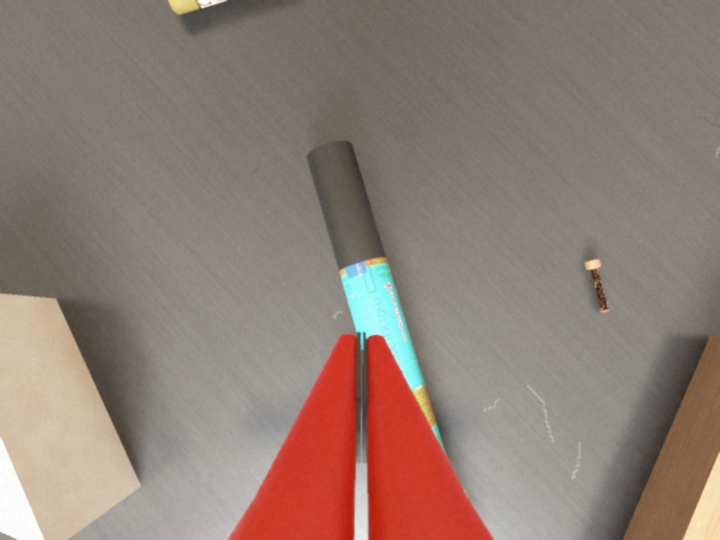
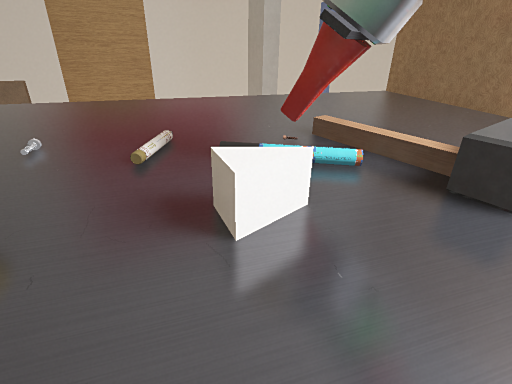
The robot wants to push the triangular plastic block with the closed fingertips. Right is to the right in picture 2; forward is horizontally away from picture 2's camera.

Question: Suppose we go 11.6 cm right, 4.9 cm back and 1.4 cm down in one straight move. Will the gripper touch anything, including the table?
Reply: Yes
